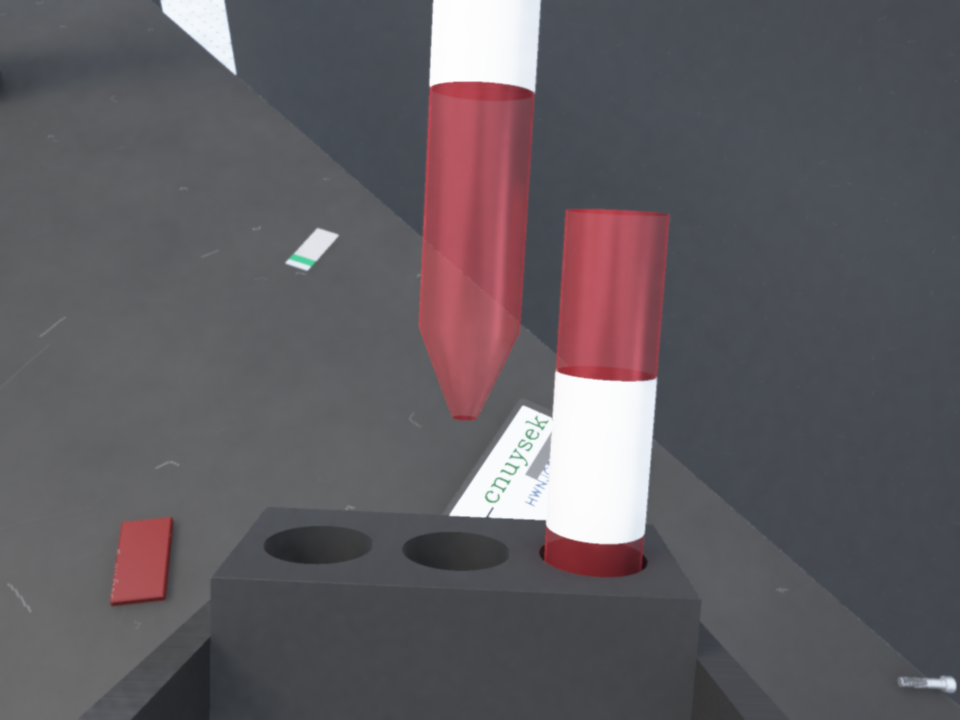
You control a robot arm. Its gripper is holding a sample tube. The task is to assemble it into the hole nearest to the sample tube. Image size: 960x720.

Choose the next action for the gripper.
It's lined up and straight, so slide it straight in.

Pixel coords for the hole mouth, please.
(456, 550)

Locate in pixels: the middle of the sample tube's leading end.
(464, 418)

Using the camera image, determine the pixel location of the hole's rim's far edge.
(457, 531)

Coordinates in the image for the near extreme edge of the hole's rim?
(455, 570)

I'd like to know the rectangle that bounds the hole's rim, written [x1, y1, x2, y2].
[402, 531, 510, 570]

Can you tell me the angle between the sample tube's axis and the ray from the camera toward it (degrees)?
79

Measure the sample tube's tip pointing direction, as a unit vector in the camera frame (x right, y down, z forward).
[-0.06, 0.99, 0.13]

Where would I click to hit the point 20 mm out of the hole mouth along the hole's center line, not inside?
(461, 447)

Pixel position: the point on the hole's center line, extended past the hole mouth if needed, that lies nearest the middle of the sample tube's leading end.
(462, 417)

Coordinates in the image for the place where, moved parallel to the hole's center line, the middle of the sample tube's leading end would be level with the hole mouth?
(458, 551)

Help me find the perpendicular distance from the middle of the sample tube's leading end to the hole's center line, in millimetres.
0.6
